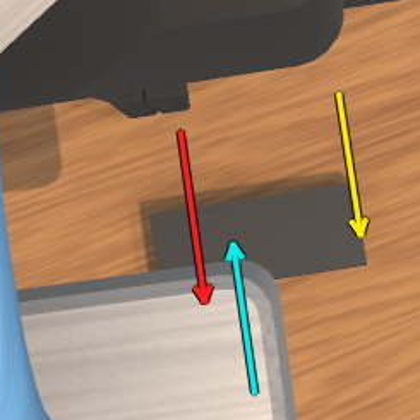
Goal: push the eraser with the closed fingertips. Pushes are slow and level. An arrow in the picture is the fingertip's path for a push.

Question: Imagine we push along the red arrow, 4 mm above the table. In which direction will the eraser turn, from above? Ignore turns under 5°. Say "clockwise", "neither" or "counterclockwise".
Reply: counterclockwise
